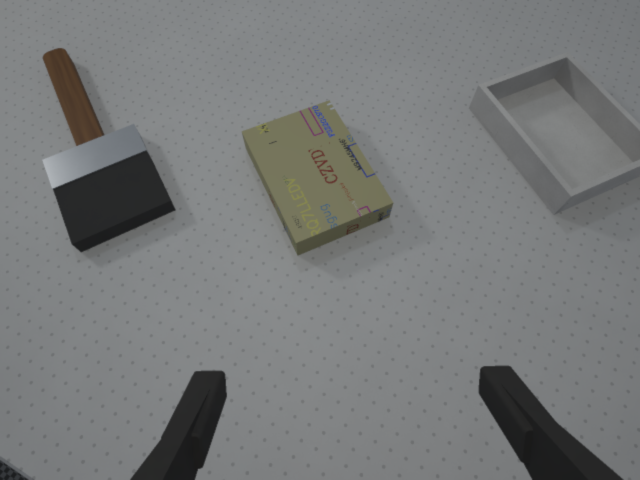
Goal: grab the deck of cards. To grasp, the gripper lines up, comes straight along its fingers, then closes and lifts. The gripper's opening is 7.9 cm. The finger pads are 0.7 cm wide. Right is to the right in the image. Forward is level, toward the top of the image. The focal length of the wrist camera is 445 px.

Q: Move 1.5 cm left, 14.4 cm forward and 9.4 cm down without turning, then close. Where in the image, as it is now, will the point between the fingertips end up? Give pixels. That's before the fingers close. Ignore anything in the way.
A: (313, 174)

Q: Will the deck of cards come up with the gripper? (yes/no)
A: no
